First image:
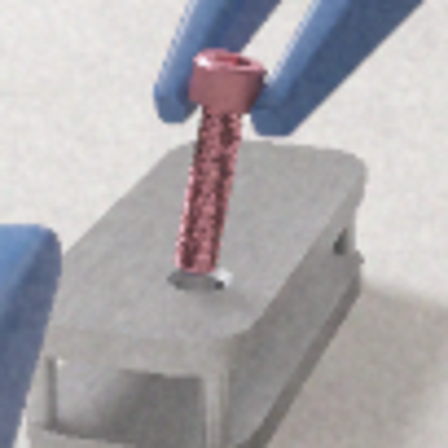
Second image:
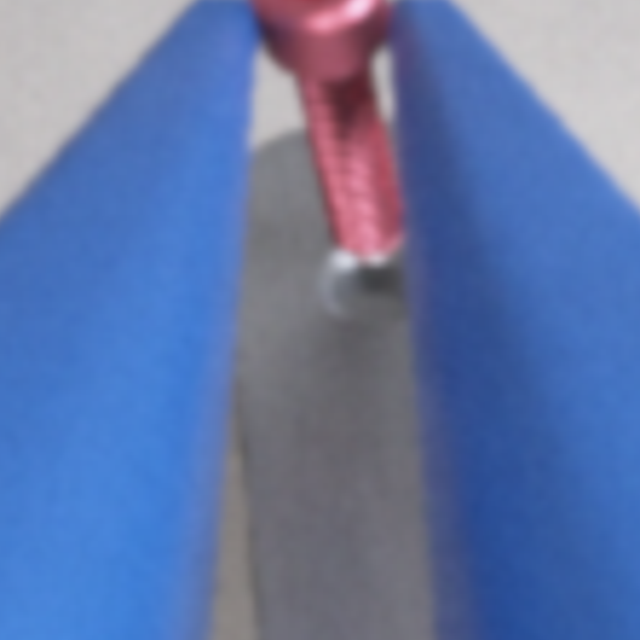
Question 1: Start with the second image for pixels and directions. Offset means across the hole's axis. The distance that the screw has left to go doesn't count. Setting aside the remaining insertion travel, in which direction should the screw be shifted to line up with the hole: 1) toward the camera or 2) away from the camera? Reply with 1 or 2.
1
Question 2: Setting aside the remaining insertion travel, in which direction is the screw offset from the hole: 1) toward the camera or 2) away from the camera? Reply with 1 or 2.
2
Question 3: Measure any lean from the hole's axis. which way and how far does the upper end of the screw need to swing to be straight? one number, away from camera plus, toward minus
+7°
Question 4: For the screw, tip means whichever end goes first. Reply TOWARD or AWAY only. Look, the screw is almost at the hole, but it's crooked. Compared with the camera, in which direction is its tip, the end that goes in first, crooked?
AWAY
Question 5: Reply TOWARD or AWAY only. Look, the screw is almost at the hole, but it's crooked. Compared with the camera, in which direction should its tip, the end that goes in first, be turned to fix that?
TOWARD
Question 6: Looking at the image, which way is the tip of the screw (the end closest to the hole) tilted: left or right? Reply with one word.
right
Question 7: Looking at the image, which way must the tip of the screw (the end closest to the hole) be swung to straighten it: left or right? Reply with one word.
left
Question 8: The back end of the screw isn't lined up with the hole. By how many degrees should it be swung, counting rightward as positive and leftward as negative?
+8°
